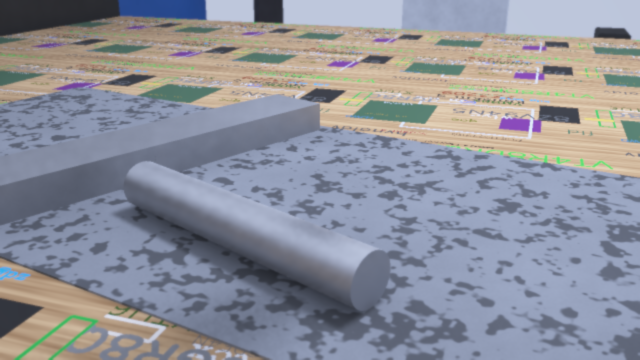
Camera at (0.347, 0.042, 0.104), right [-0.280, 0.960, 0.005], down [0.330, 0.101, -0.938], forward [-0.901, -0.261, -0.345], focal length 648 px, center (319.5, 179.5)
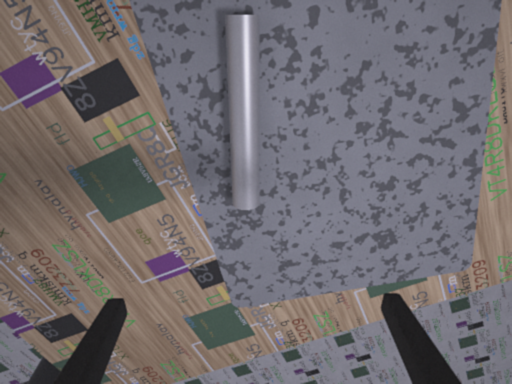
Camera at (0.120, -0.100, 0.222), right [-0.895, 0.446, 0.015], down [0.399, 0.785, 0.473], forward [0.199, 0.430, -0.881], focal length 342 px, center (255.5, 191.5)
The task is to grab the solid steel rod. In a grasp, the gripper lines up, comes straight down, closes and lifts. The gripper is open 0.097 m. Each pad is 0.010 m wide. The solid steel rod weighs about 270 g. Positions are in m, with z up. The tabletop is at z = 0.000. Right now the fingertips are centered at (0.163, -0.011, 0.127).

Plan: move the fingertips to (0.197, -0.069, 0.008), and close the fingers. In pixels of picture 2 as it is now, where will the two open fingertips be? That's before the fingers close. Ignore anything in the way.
(86, 120) and (239, 118)

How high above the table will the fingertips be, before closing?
0.008 m

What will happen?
A finger hits the solid steel rod on the way in.
